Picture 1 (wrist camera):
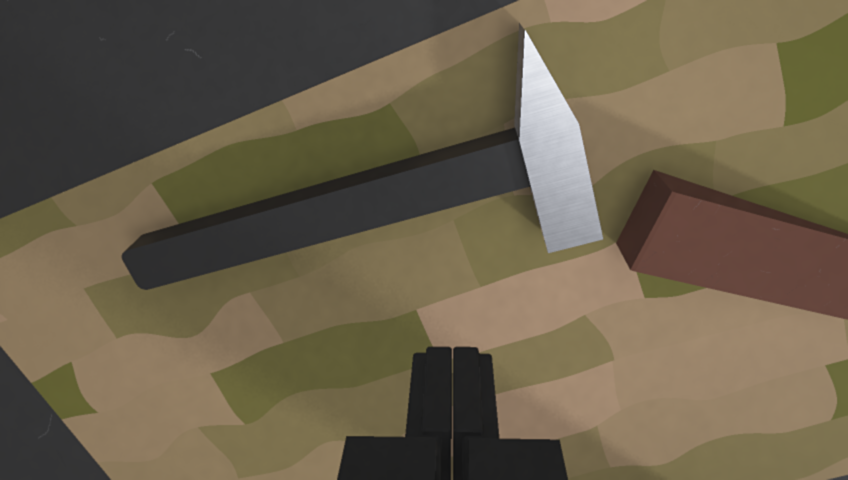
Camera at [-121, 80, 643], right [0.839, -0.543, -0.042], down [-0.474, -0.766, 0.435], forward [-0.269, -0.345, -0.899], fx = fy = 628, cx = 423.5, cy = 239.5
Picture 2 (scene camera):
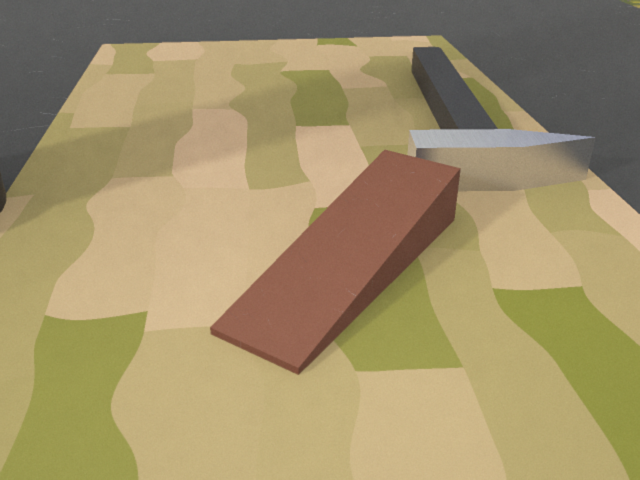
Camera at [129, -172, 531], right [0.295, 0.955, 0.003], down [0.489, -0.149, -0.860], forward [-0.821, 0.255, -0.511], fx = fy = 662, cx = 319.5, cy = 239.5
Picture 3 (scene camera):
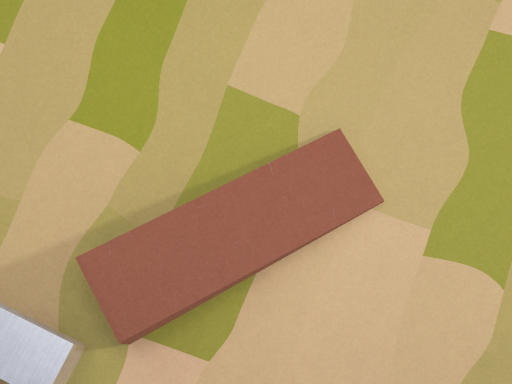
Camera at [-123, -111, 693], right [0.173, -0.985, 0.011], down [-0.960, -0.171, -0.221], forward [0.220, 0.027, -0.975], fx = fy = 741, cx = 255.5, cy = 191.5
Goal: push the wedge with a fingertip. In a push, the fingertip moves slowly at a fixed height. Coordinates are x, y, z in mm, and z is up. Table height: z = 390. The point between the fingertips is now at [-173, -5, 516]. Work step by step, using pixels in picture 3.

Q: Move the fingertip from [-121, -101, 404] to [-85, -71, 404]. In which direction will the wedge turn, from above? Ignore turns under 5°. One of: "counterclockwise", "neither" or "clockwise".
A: Center of mass: [203, 249]
Path: [223, 352] to [165, 246]
Looking along the push, its line passes 13 mm left of the center of mass.
Pushing on the left turns it clockwise.
Answer: clockwise
